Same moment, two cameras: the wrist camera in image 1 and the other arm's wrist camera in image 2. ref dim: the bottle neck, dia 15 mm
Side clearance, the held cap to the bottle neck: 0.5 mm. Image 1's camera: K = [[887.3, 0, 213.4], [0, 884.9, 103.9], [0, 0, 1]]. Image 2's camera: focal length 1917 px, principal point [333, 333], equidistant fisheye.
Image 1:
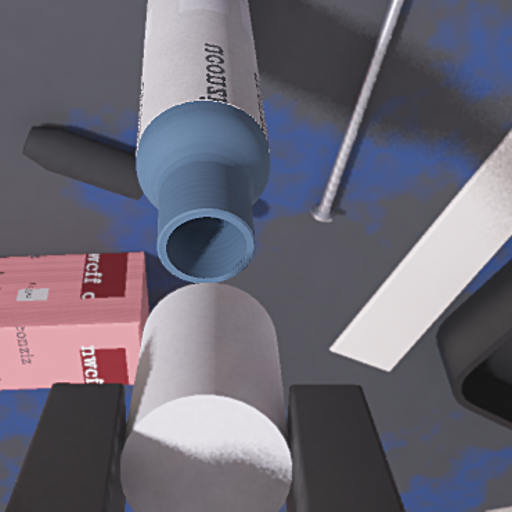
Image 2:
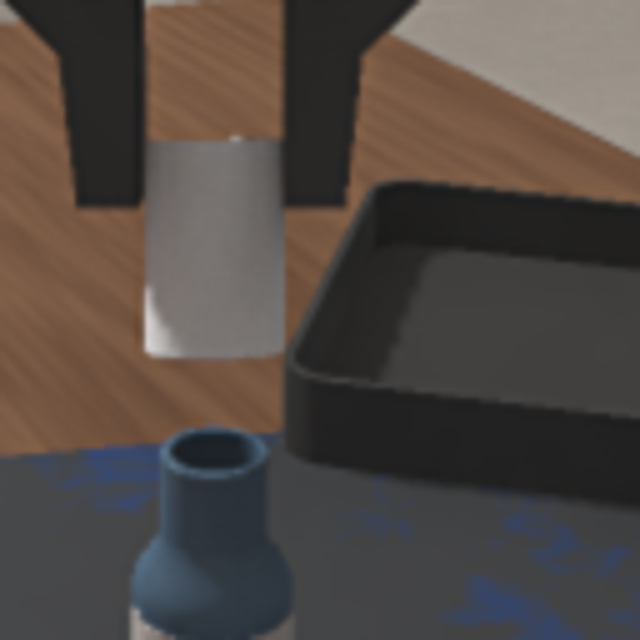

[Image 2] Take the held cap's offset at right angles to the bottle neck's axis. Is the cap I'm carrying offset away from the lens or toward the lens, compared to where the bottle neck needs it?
It's offset toward the lens.

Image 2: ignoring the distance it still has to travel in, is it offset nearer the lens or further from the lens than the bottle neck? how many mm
nearer the lens, 3 mm

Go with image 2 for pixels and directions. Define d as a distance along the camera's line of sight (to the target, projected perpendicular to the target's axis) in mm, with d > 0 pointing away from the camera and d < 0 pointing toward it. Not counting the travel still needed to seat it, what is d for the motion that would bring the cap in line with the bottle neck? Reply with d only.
3

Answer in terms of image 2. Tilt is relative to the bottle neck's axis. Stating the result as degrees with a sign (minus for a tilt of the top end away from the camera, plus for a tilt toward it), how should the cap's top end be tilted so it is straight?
+19°

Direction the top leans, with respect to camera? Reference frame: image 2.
Away from the camera.

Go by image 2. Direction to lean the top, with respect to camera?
Toward the camera.

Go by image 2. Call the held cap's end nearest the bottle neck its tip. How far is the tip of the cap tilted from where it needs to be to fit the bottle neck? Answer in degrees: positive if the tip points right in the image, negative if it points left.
+2°
